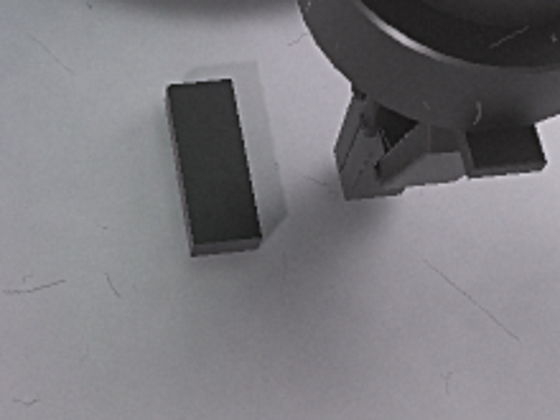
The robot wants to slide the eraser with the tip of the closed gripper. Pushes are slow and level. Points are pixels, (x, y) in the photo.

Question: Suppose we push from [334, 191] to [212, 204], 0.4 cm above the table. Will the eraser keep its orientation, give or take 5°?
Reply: No

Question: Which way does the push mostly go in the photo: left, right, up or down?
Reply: left
